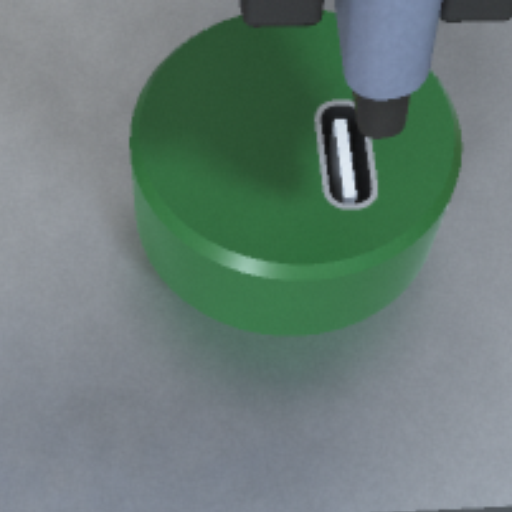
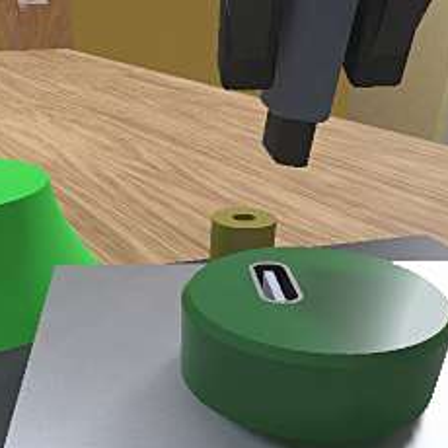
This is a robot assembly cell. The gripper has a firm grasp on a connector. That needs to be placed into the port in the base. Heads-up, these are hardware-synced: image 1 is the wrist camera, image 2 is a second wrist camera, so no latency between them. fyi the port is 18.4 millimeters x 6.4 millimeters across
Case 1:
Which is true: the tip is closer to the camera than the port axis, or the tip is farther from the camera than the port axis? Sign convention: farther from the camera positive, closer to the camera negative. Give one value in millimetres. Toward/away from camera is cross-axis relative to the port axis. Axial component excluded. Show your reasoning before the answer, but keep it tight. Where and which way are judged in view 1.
View 1: tip at (375, 82), port at (346, 153)
View 2: tip at (283, 155), port at (274, 281)
Let g be the gap along the axis, d the offset away from view 1's camera, and s the offset to the right in view 1
s ≈ 1.7 mm
In view 1 it looks 8.6 mm out along the axis: 0.68 g + 0.73 d - 0.01 s = 8.6
In view 2 it looks 22.2 mm out along the axis: 0.93 g - 0.37 d + 0.03 s = 22.2
Solving: g = 20.8 mm, d = -7.6 mm
Final answer: -7.6
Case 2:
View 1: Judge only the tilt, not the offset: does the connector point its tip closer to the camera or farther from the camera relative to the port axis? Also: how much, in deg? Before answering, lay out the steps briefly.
If it were straight, the connector would be seen about 47° from end-on
It's seen about 45° from end-on
Its back end leans 47 - 45 = 2° closer to the camera, so its tip points farther from the camera
Final answer: Farther, 2°
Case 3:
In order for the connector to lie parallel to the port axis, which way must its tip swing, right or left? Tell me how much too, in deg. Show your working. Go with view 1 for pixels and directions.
Tip at (375, 82)
10 mm back along its center line: (382, 11)
If it were straight, that would be at (392, 10)
The difference has a component of 9.1 px left
At about 8.62 px/mm, that's 9.1 / 8.62 = 1.1 mm
Its back end leans asin(1.1 / 10) = 6° that way, so its tip points right
Final answer: Left, 6°
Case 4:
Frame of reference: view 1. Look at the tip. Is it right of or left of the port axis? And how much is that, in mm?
Right, 1.7 mm
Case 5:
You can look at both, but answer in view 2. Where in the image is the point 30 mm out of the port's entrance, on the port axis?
(295, 104)
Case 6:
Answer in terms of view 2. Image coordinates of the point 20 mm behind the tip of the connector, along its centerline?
(311, 20)
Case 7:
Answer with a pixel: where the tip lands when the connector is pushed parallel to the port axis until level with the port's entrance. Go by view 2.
(270, 266)
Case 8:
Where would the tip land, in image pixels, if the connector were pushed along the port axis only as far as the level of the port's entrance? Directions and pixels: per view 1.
(347, 197)
